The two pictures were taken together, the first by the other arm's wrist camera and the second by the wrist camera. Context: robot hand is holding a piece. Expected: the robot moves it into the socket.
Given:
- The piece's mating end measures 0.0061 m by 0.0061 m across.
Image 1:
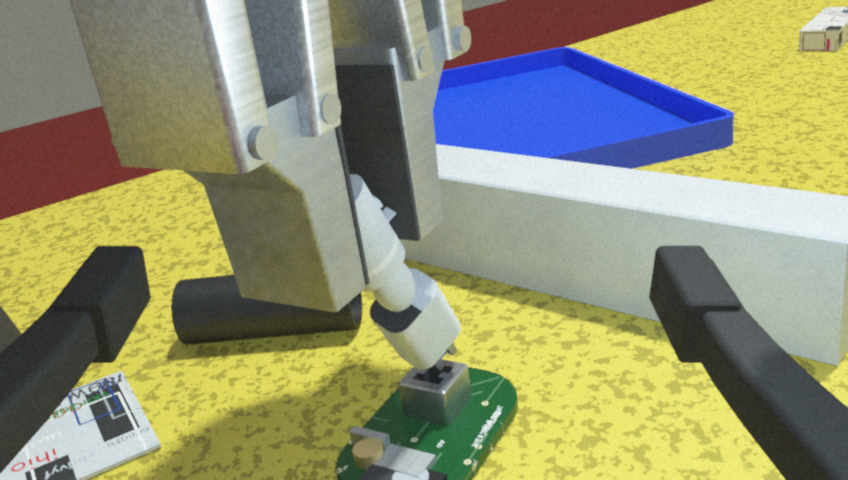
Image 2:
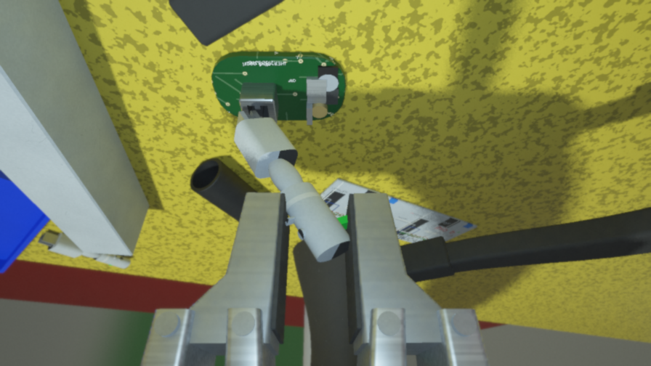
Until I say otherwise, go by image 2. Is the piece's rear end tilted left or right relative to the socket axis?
right
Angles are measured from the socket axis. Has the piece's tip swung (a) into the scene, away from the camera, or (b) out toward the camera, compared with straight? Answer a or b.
a
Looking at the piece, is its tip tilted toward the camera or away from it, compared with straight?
away
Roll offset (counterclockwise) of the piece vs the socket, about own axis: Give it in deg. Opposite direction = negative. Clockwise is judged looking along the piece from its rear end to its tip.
-20.0
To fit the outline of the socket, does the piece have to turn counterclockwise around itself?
yes
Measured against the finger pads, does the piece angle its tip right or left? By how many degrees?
30.7° left
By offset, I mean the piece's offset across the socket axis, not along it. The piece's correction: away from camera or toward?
Toward the camera.
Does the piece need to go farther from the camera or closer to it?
Closer to the camera, by 1.4 mm.
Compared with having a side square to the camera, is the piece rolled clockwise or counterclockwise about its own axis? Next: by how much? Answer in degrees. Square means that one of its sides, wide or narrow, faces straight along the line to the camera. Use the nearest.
35.8° clockwise
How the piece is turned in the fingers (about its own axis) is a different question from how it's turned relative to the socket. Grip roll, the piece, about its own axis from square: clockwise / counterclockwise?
clockwise
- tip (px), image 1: (439, 354)
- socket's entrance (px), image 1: (432, 372)
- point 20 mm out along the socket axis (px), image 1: (420, 293)
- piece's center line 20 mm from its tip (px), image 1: (410, 310)
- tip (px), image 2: (245, 118)
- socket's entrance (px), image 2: (258, 113)
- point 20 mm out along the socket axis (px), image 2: (252, 158)
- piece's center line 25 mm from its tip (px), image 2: (277, 165)
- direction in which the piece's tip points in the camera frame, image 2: [-0.51, -0.68, 0.52]
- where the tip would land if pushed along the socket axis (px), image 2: (246, 113)
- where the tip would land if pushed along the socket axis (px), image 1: (440, 362)
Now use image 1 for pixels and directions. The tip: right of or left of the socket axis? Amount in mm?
2.1 mm right
